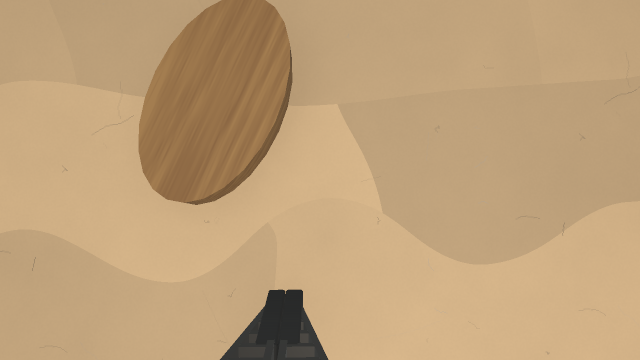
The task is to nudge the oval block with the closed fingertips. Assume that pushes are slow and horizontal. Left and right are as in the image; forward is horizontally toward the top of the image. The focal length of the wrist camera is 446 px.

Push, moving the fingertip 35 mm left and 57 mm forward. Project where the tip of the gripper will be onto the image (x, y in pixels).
(188, 137)

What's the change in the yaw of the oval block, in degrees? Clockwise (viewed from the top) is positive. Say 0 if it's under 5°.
27
